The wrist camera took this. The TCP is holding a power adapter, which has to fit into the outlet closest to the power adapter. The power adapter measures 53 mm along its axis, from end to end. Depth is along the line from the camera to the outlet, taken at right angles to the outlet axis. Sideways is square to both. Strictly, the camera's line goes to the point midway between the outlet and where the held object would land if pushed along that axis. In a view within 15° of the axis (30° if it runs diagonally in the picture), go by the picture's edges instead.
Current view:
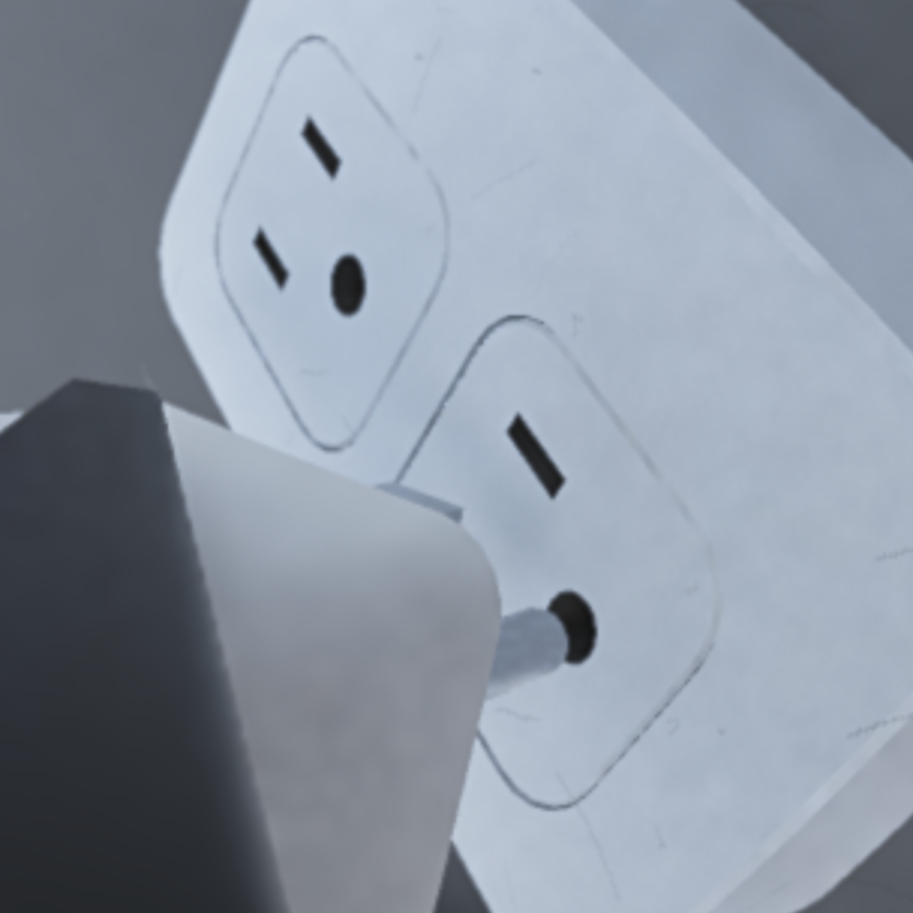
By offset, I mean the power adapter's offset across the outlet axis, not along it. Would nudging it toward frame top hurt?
No
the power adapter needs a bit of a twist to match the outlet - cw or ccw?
cw
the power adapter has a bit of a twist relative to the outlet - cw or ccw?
ccw
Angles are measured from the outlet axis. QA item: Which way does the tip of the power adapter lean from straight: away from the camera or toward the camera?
The tip leans 15° away from the camera.
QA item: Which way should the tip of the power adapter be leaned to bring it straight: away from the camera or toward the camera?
The tip should be leaned 15° toward the camera.
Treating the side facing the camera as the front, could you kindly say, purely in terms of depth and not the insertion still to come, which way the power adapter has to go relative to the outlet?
Toward the back
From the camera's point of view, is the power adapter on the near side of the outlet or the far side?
The near side.
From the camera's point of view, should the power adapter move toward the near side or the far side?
Toward the far side.
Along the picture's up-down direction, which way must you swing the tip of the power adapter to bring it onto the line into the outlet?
Downward
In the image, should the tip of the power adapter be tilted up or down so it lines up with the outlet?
down
